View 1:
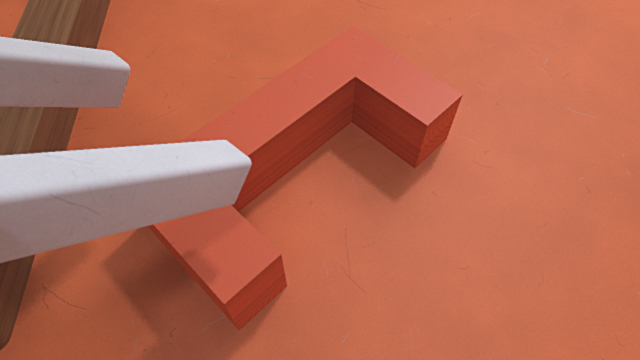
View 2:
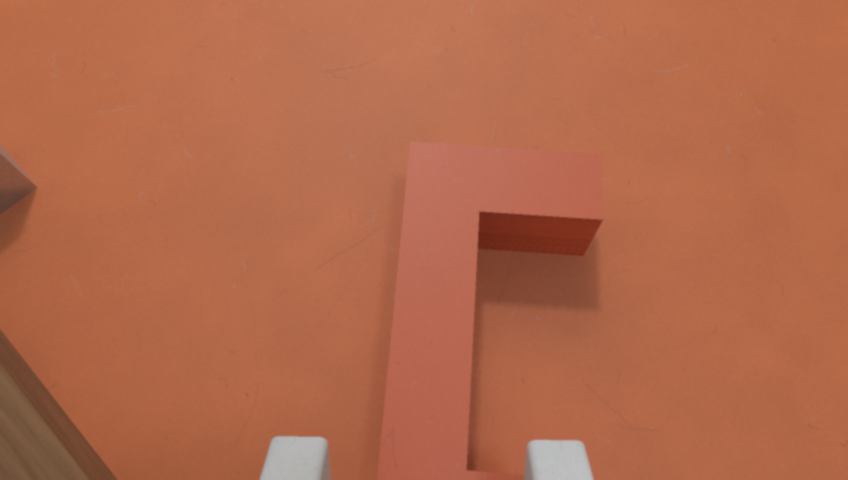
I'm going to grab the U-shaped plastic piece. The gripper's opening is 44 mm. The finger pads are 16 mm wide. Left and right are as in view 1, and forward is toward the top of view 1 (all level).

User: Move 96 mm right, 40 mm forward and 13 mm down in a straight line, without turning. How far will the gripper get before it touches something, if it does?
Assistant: All the way
